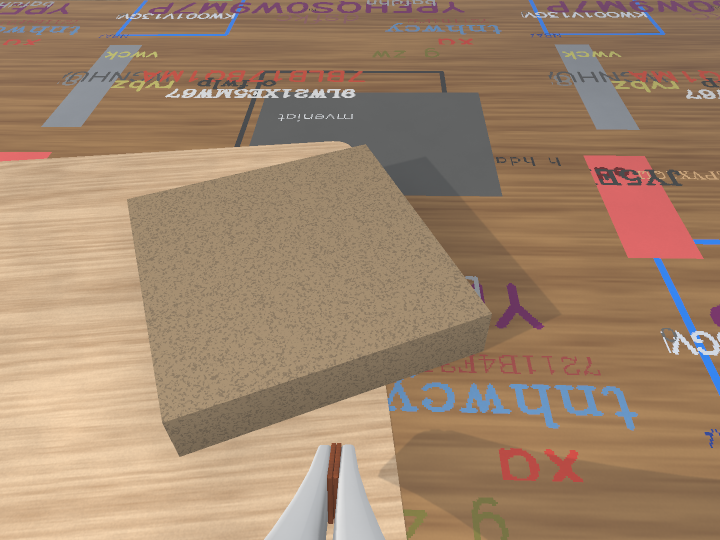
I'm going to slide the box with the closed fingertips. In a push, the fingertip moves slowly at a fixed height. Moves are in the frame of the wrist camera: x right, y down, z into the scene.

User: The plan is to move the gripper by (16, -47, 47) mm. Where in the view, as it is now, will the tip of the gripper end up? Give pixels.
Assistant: (381, 303)

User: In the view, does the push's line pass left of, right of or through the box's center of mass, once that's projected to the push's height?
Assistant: Right of it

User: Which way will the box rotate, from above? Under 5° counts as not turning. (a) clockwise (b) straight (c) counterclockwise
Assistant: c

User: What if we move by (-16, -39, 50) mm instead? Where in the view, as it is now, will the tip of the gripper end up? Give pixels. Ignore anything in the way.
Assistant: (303, 323)

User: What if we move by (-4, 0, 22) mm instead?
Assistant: (328, 442)

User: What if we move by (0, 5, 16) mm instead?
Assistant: (338, 460)
